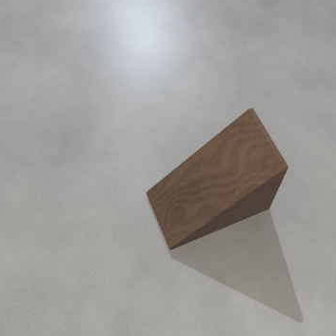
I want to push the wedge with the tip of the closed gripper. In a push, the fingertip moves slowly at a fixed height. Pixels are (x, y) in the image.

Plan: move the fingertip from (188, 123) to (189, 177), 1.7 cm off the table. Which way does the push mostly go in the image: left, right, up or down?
down

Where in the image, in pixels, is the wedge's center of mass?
(223, 182)

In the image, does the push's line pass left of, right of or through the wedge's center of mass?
Left of it

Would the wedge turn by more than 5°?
Yes
